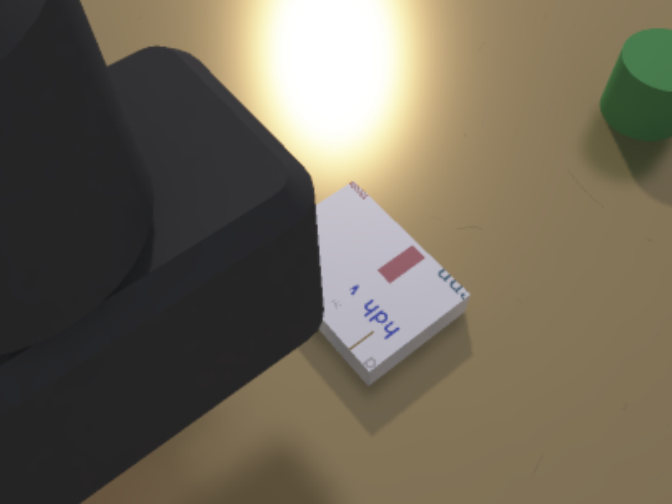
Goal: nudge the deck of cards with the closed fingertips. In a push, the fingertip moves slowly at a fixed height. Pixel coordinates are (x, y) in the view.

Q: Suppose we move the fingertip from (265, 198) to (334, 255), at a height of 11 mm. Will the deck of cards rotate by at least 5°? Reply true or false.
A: false

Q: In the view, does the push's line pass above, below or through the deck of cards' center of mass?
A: Through it

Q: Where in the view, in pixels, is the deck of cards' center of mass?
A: (360, 277)

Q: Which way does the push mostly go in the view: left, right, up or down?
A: right
